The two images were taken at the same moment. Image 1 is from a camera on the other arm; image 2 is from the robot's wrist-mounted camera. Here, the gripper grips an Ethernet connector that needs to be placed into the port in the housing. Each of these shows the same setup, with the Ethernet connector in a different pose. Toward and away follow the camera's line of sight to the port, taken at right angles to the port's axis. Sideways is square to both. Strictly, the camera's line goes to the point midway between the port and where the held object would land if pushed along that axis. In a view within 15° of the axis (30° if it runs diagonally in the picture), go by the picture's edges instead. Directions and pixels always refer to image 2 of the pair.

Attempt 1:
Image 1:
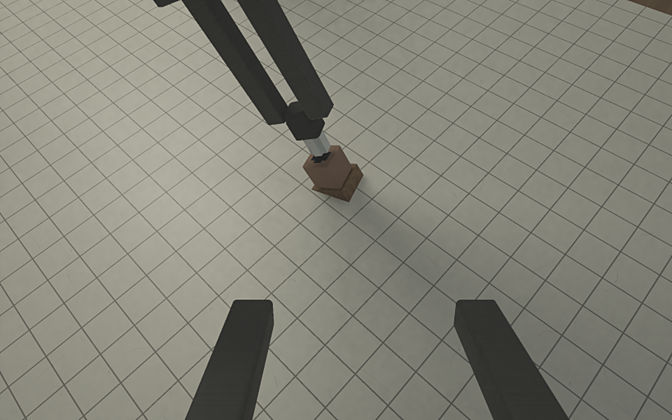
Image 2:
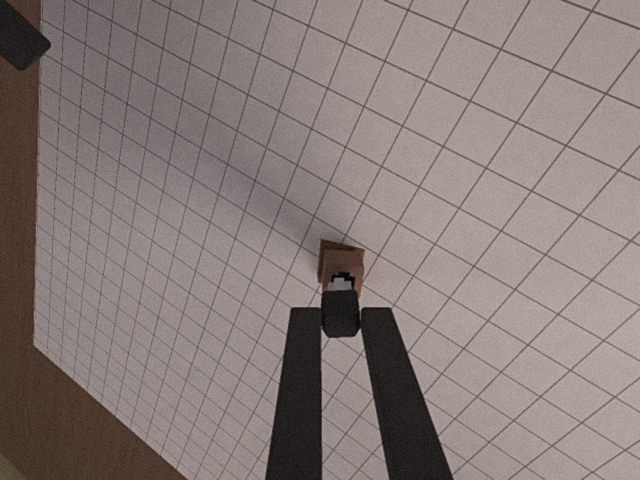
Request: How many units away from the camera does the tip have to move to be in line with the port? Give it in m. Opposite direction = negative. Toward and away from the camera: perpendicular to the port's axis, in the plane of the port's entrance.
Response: -0.0008
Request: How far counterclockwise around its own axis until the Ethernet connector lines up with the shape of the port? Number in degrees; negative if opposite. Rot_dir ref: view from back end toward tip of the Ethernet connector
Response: -10
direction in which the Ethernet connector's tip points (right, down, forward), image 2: [0.04, -0.35, 0.94]

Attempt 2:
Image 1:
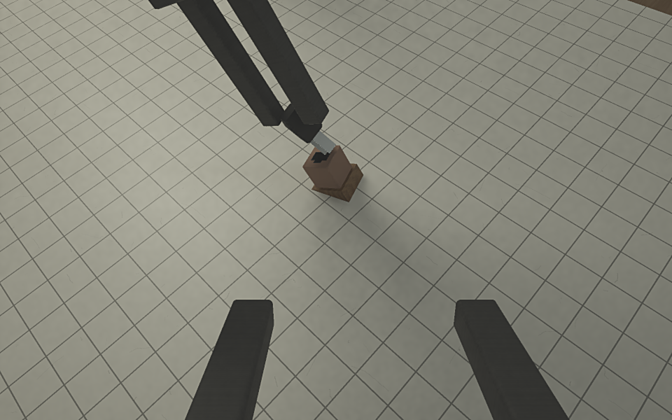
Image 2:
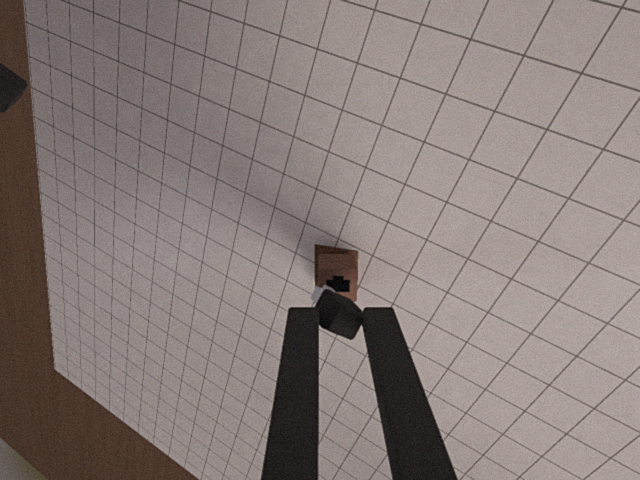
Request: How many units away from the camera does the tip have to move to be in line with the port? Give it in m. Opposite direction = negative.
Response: -0.0023
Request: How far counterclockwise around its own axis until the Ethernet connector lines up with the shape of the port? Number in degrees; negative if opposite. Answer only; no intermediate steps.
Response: 30
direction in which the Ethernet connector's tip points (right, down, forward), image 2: [-0.28, -0.20, 0.94]

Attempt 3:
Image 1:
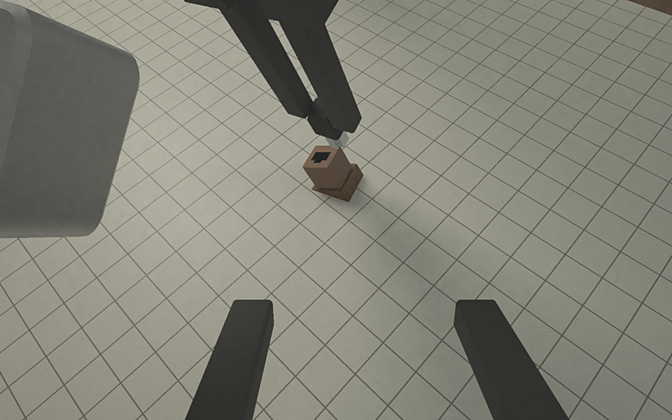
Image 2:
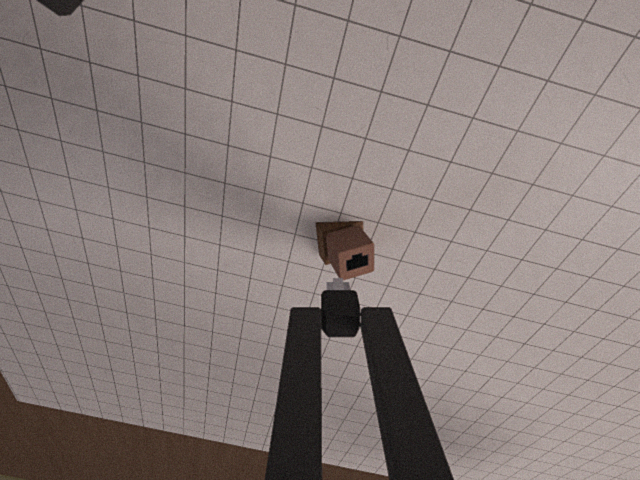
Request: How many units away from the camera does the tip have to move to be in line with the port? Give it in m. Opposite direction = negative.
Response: -0.0005
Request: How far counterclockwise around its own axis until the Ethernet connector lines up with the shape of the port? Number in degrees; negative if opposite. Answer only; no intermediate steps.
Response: 8
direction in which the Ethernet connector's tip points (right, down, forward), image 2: [0.00, -0.35, 0.94]

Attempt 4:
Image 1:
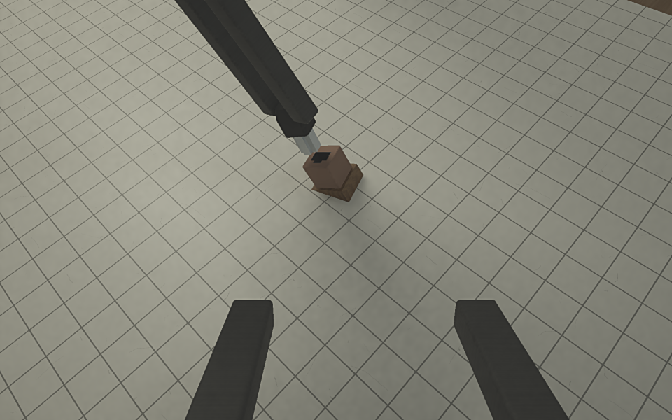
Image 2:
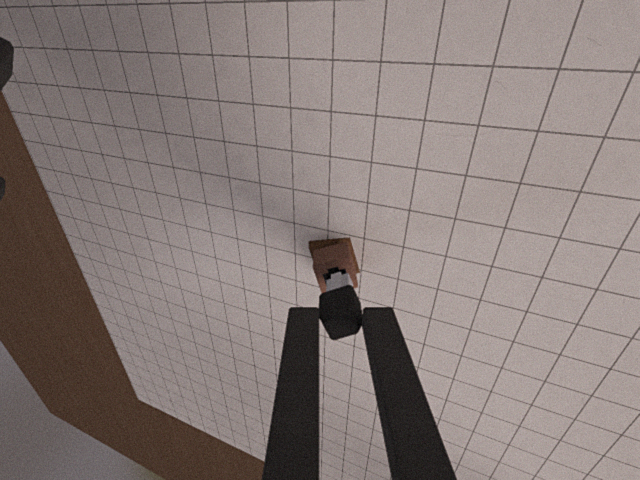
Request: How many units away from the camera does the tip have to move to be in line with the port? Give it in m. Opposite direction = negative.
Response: 0.0020
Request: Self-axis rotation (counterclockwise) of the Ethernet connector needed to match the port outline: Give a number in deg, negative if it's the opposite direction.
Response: -7
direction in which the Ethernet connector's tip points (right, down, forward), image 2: [0.04, -0.47, 0.88]
